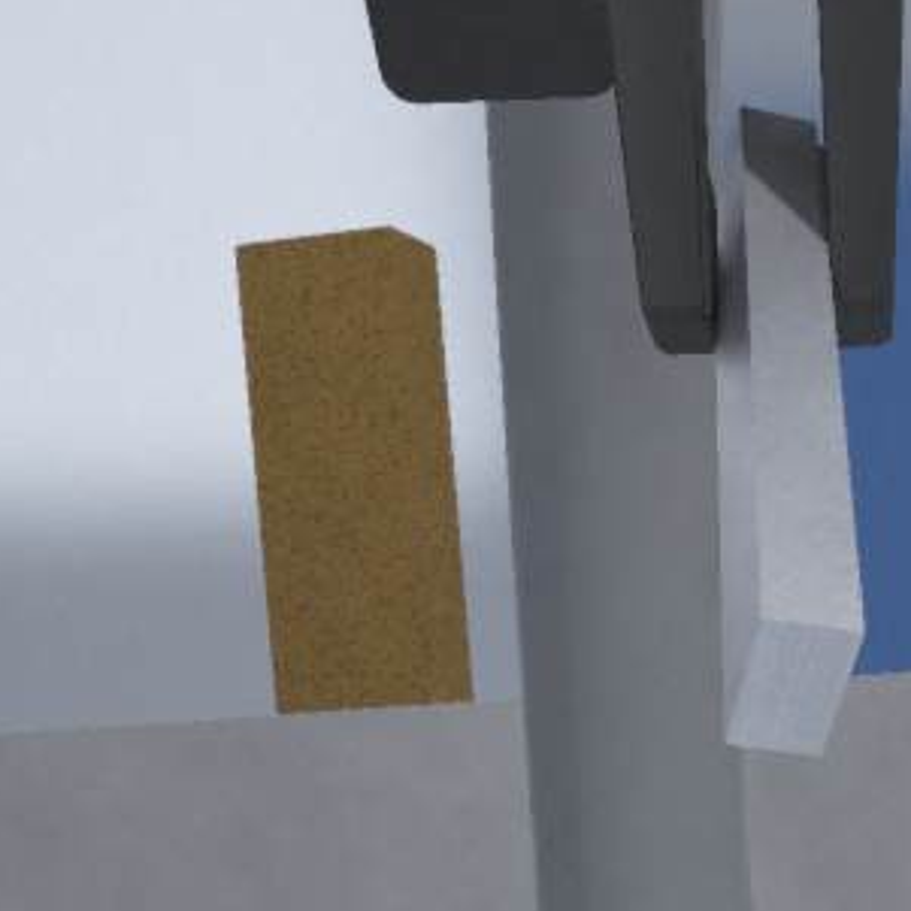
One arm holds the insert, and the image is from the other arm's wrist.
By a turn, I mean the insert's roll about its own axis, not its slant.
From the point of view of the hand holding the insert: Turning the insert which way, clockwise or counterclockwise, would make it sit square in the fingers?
clockwise
